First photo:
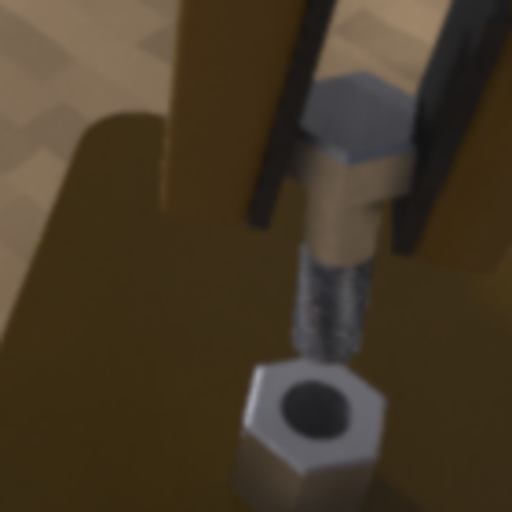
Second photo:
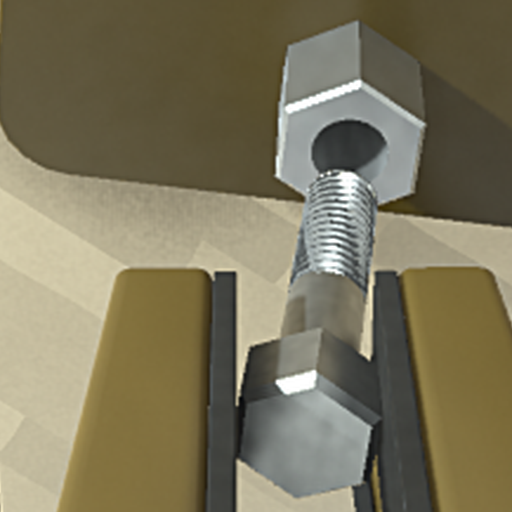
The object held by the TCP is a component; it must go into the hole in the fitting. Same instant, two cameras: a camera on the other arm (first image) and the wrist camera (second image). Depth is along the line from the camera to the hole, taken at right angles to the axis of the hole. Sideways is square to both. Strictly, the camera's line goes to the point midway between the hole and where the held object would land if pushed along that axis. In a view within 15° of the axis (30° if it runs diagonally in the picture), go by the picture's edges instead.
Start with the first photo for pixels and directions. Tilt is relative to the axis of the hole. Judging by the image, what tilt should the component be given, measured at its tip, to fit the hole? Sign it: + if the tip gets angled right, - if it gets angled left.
-5.3°

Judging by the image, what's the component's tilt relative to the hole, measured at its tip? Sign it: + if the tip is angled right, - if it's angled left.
5.3°

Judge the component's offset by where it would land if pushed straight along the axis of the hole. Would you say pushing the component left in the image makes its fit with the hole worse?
Yes

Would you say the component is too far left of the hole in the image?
Yes

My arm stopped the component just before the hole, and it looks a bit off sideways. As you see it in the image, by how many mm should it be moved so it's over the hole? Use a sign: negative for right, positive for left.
-0.9 mm

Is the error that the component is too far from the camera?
Yes
